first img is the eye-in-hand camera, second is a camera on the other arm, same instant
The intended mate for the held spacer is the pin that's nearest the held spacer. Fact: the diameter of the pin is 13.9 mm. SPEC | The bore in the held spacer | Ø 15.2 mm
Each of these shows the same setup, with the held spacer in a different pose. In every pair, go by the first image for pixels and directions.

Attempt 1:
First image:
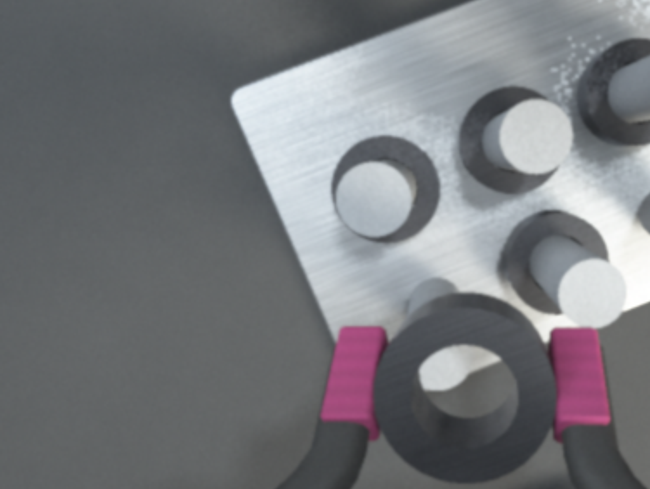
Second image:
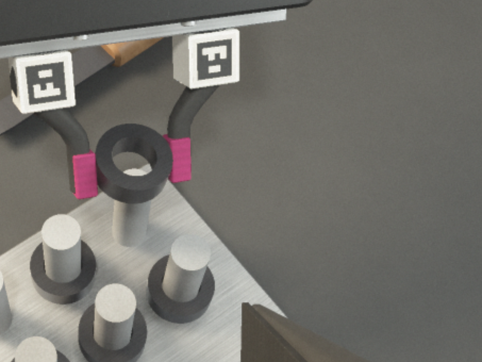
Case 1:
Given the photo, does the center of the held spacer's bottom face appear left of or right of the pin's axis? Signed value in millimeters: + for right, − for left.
5
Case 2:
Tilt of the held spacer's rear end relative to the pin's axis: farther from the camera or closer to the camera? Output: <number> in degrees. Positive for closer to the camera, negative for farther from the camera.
1
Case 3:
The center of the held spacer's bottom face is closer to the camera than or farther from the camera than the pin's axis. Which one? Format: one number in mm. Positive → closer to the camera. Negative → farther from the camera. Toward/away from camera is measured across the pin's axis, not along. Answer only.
5

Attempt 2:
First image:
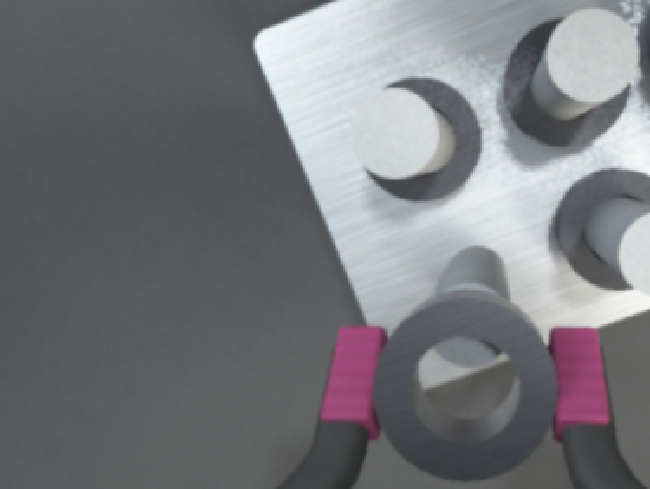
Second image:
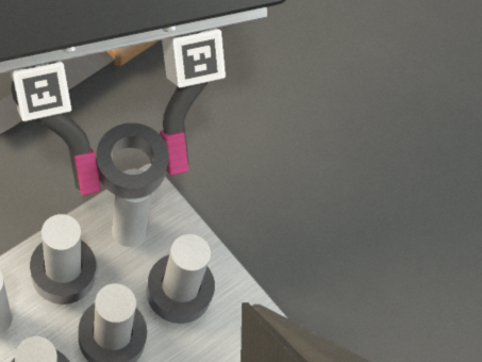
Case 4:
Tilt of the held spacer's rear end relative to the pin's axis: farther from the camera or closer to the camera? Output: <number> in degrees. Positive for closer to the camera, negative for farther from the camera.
5
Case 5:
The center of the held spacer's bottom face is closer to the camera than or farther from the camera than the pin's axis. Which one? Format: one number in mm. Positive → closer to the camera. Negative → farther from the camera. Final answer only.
-6

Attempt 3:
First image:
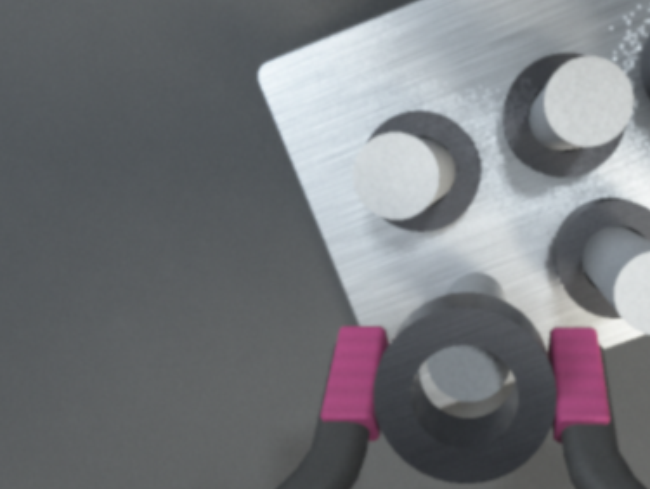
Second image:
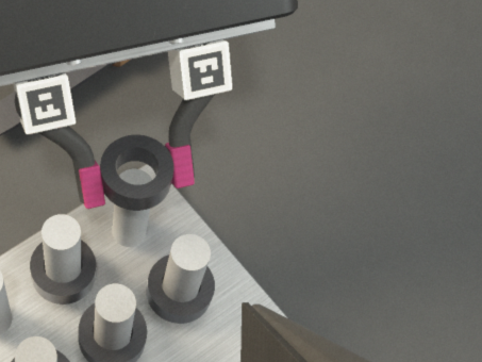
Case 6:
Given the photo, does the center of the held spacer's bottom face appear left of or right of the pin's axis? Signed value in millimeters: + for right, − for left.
0
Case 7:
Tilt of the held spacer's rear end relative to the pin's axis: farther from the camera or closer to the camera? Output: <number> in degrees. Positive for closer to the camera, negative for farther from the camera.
0
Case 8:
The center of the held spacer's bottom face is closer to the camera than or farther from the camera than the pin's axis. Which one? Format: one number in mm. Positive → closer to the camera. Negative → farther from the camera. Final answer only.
0

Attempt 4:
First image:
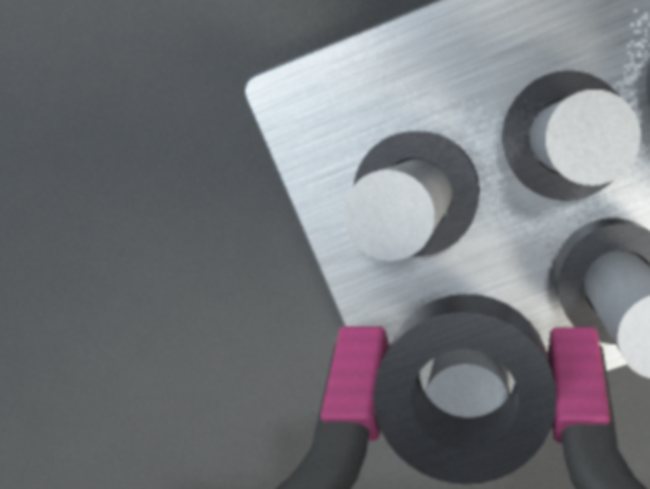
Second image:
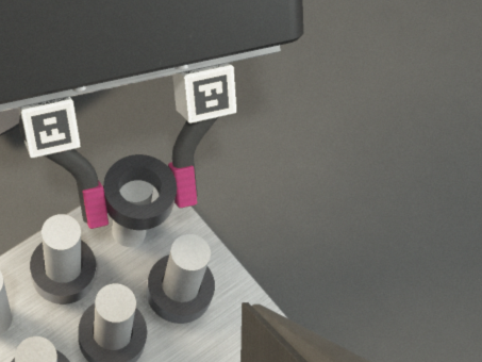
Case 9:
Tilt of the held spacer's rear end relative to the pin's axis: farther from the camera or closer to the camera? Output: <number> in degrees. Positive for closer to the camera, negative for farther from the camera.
0
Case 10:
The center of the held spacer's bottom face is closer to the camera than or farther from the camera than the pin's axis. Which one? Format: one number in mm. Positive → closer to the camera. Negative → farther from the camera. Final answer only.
6

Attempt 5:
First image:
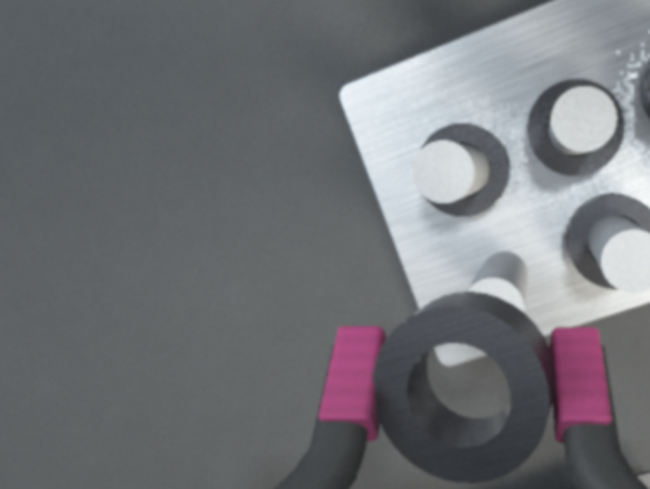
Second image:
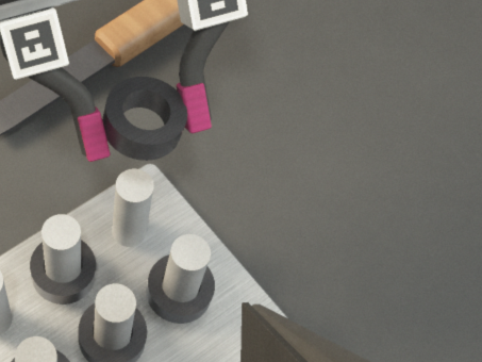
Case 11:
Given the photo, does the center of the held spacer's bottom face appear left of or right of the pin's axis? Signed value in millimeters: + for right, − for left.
0

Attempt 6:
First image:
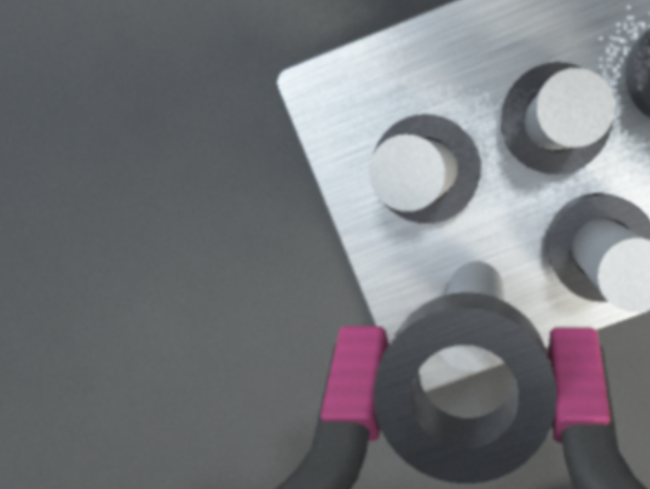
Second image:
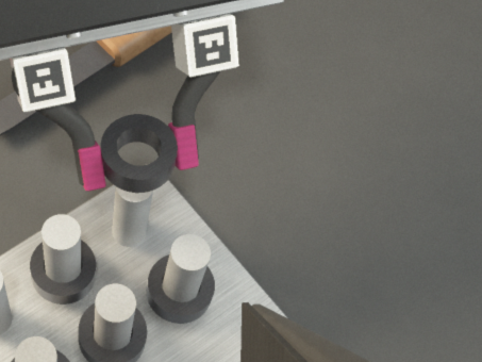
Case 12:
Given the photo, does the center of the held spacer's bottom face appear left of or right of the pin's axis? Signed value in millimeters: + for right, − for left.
0
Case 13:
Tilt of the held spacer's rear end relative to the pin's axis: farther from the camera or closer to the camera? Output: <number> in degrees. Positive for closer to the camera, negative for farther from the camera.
0
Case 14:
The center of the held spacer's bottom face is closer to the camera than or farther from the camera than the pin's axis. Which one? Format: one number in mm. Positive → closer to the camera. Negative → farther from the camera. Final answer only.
0
